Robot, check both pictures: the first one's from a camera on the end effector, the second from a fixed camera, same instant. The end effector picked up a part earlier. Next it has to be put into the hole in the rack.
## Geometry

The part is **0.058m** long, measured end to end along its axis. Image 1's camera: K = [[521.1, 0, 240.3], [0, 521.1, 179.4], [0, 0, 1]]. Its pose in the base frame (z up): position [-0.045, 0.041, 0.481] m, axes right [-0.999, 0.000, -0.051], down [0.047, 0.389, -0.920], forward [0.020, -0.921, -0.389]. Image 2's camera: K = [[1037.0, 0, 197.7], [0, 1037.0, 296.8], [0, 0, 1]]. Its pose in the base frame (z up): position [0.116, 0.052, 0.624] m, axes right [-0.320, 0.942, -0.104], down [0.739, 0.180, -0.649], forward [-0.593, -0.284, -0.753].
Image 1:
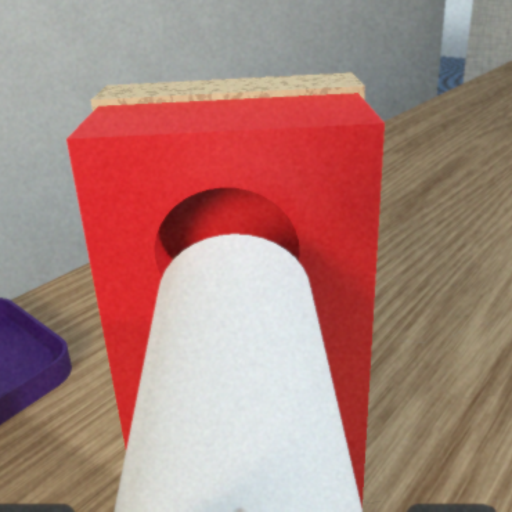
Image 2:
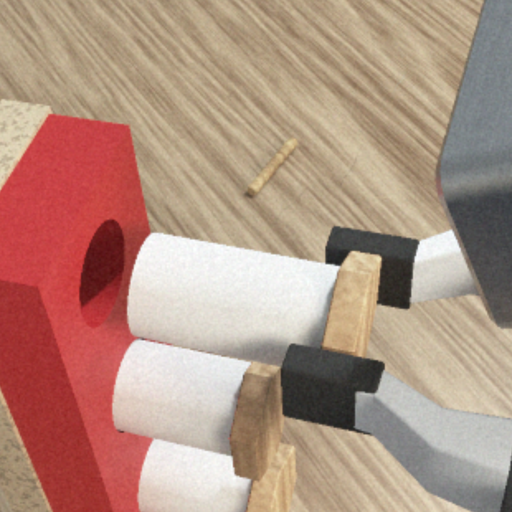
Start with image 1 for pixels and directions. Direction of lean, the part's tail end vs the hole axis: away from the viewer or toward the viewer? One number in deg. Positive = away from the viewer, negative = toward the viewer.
2

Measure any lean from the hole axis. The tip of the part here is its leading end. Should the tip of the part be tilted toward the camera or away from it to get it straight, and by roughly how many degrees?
Away from the camera, 2°

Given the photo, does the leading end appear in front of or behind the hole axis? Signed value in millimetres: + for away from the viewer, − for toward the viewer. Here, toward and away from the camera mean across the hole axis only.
2.9

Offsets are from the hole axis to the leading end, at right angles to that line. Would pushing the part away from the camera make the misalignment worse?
Yes

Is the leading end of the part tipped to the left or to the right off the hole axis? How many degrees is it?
Left, 1°
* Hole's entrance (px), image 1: (227, 253)
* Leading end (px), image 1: (234, 300)
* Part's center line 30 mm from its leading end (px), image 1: (237, 448)
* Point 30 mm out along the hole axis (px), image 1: (222, 361)
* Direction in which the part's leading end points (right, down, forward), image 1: [-0.02, -0.42, 0.91]
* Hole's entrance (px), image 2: (103, 273)
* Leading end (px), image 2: (146, 284)
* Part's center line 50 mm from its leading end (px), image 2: (336, 322)
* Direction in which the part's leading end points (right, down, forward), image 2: [-0.95, -0.19, 0.25]
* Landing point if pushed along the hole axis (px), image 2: (107, 277)
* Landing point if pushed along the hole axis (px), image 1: (235, 266)
